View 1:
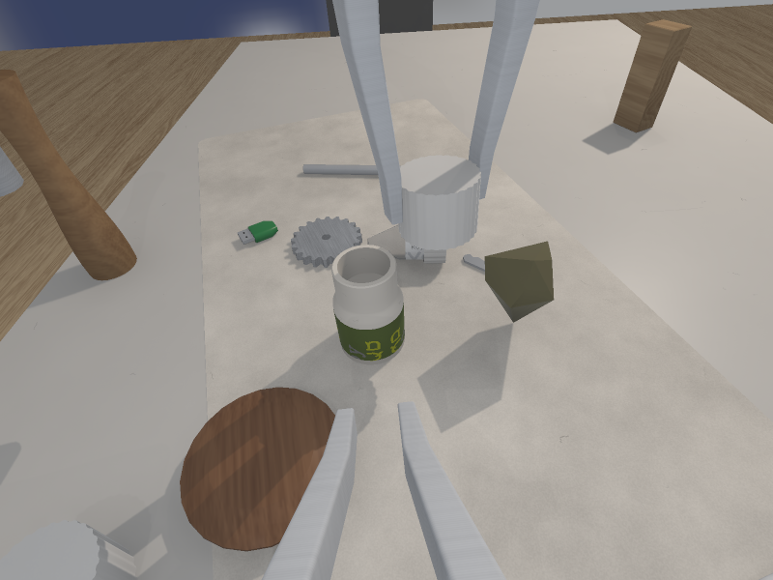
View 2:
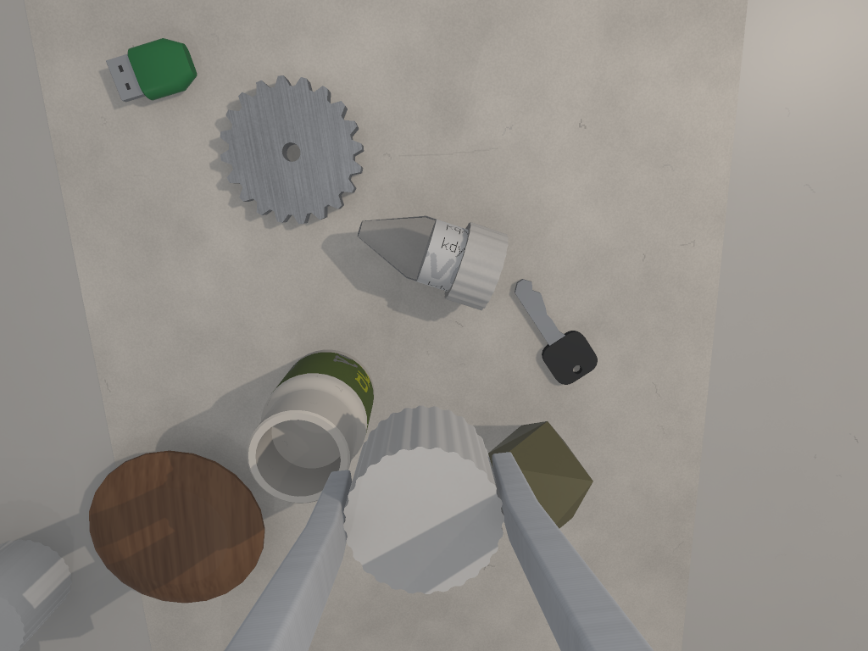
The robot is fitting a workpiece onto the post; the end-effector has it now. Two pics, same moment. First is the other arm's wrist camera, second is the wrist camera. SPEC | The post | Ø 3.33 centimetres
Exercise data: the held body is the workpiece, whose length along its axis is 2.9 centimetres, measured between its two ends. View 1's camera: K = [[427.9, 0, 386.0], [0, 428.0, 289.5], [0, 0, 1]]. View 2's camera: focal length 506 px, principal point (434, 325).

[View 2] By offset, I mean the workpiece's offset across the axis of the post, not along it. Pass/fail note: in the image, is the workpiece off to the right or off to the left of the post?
Off to the right

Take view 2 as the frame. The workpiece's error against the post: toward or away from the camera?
Toward

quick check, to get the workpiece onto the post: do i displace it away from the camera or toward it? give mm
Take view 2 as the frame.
away from the camera, 12 mm

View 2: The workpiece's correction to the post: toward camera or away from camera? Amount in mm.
Away from camera, 12 mm.

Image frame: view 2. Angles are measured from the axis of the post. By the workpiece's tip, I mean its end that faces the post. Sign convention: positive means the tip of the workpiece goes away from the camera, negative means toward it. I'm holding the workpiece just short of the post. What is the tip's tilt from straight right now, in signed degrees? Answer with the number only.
3

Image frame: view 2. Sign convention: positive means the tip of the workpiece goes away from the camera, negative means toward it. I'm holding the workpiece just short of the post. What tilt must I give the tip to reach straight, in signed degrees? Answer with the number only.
-3

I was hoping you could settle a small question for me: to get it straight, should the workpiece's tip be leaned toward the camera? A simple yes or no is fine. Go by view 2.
Yes
